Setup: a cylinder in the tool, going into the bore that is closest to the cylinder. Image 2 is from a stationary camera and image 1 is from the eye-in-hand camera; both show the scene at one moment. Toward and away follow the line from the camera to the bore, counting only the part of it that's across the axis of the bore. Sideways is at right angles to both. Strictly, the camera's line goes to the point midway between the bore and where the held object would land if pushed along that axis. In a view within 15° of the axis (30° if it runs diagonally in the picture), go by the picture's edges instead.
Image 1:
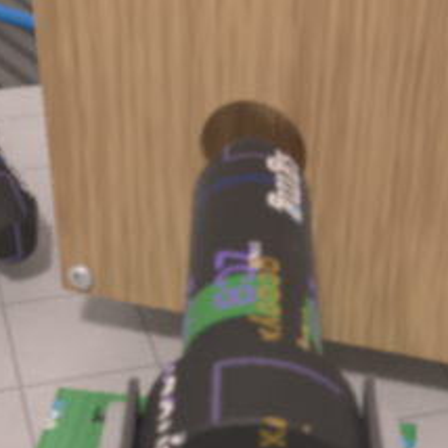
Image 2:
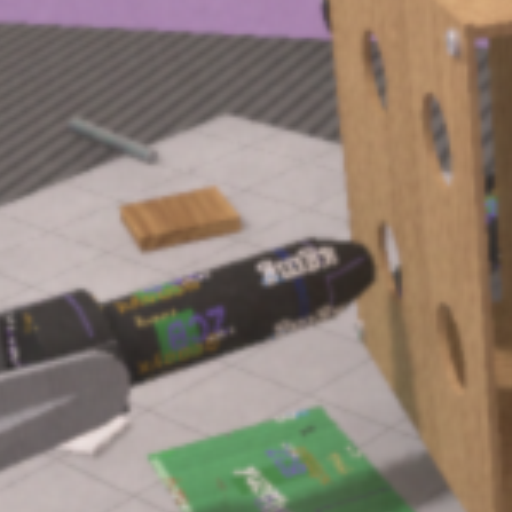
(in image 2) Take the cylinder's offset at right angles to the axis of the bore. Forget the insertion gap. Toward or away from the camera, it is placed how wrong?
Too much toward the camera
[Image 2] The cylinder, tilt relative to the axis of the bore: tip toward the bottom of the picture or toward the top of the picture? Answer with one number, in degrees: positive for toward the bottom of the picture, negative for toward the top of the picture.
-7
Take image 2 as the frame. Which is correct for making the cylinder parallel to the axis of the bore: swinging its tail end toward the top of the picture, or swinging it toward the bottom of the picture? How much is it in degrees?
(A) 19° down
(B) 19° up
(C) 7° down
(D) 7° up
D
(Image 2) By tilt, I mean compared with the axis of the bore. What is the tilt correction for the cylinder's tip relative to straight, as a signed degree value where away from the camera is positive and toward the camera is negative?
-14°
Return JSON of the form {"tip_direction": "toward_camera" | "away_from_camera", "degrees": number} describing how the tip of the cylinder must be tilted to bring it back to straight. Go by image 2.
{"tip_direction": "toward_camera", "degrees": 14}
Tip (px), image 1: (251,163)
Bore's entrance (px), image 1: (252,152)
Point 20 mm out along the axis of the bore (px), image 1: (225,201)
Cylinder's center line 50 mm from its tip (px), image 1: (251,316)
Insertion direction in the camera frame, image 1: [0.26, -0.64, 0.72]
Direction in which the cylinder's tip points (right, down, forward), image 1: [0.00, -0.68, 0.74]
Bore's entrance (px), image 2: (390,262)
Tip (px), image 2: (364,263)
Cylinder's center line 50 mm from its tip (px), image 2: (194,319)
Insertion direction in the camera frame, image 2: [0.95, -0.16, 0.26]
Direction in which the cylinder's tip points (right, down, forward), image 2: [0.84, -0.25, 0.48]
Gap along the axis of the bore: 7.3 mm
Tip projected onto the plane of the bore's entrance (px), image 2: (391,258)
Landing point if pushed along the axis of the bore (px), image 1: (260,146)
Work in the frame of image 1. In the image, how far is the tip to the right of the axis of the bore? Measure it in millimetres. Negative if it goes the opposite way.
0.8
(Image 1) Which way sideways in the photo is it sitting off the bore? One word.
right
